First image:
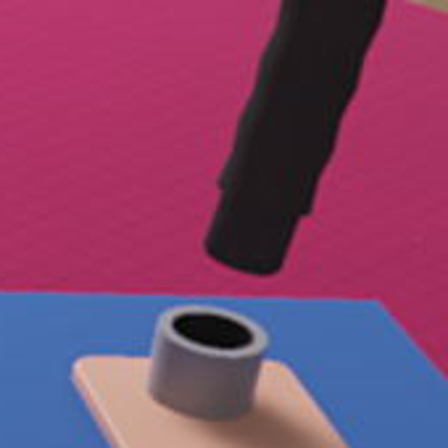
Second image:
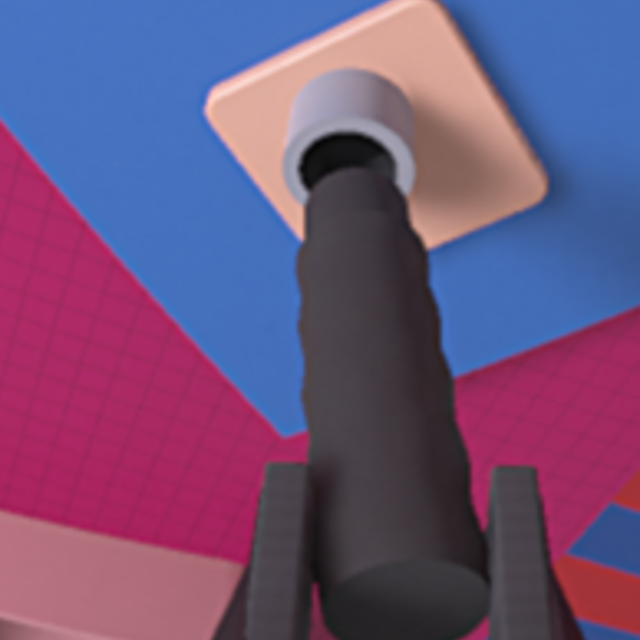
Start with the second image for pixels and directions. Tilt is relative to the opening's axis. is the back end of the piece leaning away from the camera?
no

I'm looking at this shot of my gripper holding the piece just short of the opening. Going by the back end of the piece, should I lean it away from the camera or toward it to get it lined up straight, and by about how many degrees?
Away from the camera, 4°

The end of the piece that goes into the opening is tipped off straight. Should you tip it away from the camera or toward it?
toward

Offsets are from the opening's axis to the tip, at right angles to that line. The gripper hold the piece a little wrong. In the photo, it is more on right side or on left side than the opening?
Right side

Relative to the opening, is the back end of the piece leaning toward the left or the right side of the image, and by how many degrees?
Toward the right side, 6 degrees

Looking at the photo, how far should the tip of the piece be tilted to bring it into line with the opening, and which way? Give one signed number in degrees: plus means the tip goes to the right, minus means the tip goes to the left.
6°

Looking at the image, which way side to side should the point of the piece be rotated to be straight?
Right

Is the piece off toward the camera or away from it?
toward

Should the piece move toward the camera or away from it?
away

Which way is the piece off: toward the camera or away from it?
Toward the camera, 4.2 mm.
